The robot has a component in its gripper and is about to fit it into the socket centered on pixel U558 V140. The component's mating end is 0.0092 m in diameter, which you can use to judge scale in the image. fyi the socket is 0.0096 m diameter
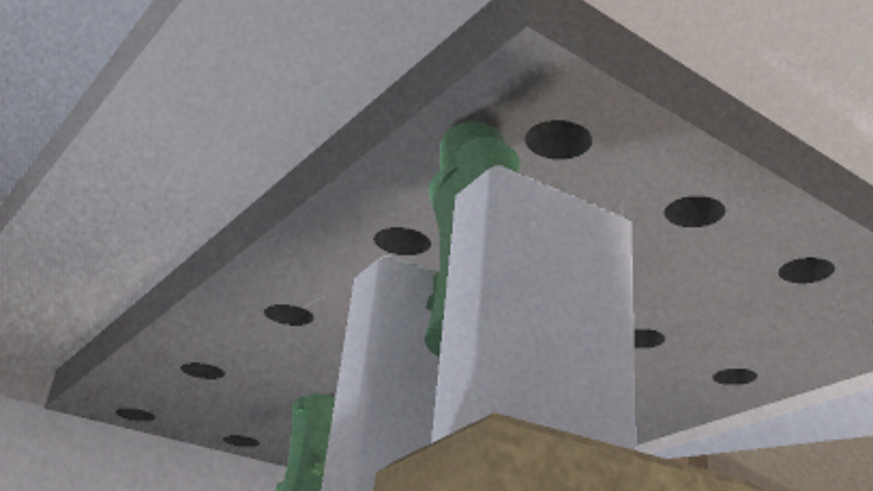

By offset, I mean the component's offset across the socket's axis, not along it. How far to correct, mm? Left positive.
-11.9 mm
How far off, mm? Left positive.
11.9 mm
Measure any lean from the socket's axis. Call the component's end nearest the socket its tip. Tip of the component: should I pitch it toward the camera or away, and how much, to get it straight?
Toward, 19.8°
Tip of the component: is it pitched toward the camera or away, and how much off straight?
Away, 19.8°
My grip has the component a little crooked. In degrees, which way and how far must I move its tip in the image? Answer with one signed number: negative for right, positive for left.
-5.3°
